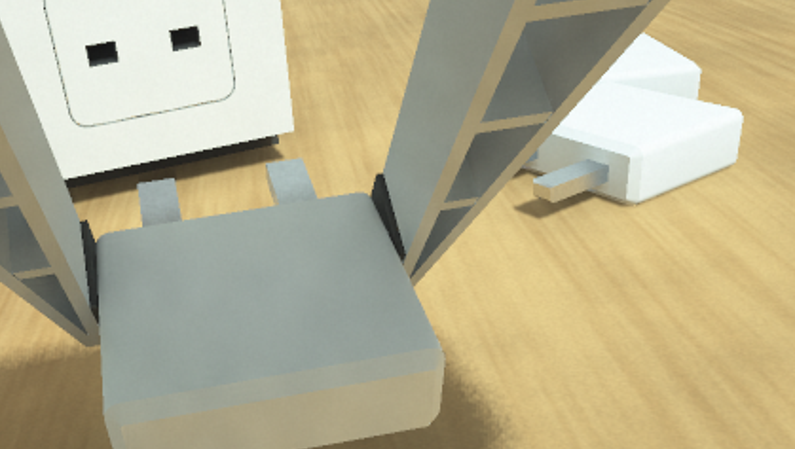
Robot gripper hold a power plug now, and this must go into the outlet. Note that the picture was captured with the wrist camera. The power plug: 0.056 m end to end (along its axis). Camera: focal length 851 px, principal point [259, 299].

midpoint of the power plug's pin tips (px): [221, 178]
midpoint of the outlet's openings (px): [144, 46]
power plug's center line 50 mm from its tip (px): [274, 393]

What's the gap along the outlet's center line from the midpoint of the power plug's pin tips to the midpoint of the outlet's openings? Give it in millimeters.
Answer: Can't tell exactly when looking along the axis: probably 76 to 100 mm. A look from the side would settle it.
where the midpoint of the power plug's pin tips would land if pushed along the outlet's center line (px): [142, 69]
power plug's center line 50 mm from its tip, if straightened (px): [315, 310]
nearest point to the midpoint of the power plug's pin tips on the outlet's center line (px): [225, 145]

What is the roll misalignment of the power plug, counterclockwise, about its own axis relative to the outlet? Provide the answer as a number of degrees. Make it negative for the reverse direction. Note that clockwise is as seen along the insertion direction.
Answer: 0.0

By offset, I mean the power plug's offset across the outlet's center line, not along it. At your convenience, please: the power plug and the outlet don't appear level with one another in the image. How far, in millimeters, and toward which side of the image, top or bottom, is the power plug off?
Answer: Toward the bottom, 5.9 mm

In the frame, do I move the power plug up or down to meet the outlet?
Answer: up

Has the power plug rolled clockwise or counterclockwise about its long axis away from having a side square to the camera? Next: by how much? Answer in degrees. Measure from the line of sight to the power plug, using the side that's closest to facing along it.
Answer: clockwise, 5.9 deg

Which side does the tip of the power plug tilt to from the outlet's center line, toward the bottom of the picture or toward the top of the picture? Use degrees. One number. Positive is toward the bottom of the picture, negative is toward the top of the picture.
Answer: -14.2

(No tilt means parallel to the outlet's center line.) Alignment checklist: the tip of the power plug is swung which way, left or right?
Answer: right
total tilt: 15.2 deg
